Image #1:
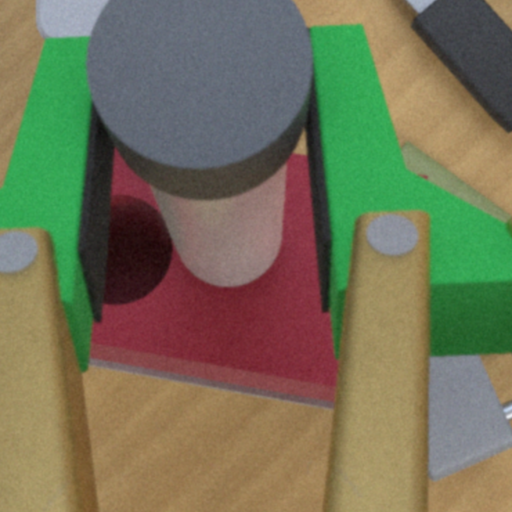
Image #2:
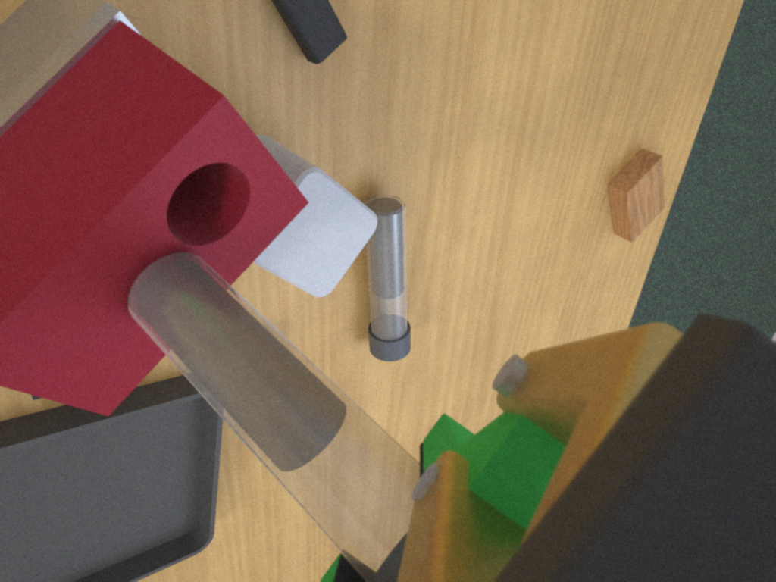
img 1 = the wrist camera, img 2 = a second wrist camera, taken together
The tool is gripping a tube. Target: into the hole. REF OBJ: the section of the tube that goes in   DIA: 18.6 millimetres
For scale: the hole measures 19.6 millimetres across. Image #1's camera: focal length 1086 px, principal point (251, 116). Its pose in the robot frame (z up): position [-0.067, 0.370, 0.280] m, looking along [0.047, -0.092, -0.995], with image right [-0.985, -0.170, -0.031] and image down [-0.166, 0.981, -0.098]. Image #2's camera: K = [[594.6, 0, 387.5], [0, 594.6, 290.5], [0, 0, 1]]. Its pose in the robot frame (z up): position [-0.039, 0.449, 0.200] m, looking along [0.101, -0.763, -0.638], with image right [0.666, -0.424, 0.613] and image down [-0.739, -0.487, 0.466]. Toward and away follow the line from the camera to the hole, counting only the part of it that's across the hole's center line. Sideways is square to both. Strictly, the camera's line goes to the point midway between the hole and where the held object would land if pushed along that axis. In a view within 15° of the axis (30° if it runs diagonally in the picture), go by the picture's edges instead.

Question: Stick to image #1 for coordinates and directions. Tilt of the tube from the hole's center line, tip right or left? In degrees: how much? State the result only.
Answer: Right, 1.0°
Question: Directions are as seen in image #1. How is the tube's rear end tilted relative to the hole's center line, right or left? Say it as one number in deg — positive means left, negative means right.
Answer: 1.0
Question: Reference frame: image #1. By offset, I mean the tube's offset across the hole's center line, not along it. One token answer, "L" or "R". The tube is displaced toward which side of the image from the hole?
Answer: R
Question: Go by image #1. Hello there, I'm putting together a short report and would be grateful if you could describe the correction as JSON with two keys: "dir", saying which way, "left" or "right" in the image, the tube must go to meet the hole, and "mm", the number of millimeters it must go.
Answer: {"dir": "left", "mm": 20}
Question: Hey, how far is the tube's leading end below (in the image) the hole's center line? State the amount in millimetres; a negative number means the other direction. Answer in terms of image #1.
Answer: -2
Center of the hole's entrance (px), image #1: (117, 249)
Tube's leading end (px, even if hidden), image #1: (228, 234)
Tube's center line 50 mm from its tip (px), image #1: (215, 158)
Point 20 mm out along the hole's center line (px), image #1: (102, 225)
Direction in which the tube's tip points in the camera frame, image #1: [0.01, 0.30, 0.95]
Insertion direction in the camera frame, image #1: [0.00, 0.30, 0.95]
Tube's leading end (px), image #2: (168, 287)
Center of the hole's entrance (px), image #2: (210, 205)
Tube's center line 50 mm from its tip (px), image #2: (319, 443)
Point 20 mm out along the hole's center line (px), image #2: (267, 256)
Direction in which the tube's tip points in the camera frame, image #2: [-0.70, -0.54, 0.47]
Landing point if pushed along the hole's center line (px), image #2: (163, 282)
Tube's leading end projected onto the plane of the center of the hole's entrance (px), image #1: (228, 236)
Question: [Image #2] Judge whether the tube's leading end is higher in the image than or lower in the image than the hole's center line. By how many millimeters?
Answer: Lower, 18 mm
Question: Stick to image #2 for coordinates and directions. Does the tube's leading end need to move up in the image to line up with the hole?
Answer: Yes
